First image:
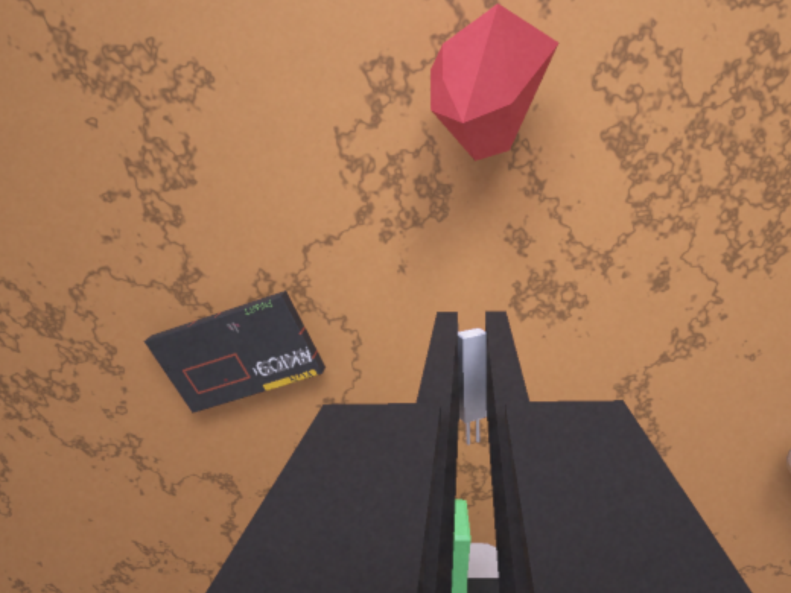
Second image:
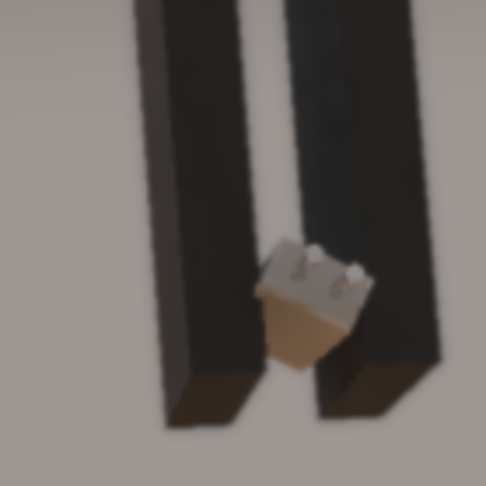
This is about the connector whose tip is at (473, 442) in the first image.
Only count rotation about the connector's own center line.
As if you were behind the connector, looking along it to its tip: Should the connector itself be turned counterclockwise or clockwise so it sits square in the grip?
clockwise
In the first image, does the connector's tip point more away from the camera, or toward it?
away
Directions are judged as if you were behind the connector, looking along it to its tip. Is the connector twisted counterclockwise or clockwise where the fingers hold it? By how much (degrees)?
counterclockwise, 28.6°
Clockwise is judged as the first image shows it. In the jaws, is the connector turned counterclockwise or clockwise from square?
counterclockwise
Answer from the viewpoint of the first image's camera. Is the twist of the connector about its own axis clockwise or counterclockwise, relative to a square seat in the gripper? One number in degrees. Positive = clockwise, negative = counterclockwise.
-28.6
